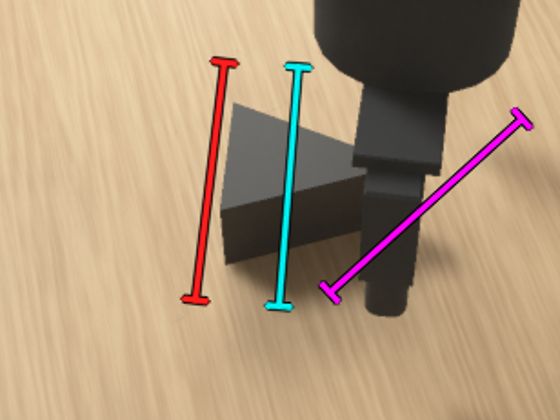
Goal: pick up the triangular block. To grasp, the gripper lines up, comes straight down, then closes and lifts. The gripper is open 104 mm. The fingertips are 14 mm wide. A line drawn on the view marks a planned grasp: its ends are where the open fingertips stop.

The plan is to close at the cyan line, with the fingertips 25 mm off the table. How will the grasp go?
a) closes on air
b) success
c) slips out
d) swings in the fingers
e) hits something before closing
b
